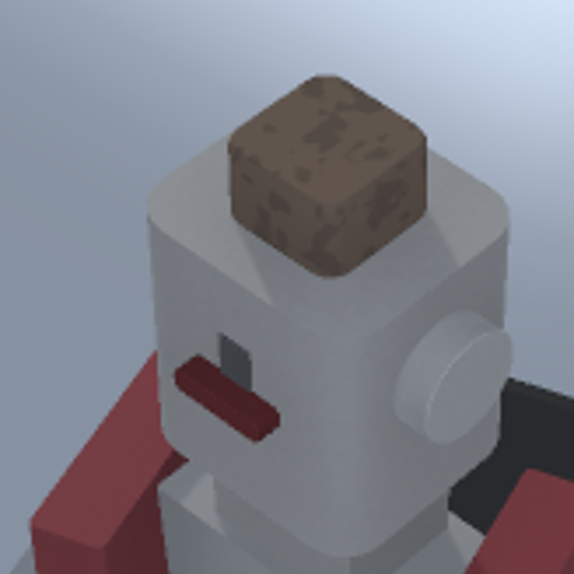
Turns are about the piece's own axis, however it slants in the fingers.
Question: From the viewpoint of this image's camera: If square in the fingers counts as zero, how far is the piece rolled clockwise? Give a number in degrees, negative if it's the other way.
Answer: 16.2
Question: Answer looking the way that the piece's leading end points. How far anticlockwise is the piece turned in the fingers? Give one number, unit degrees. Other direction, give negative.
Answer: 16.2
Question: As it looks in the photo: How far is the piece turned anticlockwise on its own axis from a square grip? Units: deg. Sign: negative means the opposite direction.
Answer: -16.2
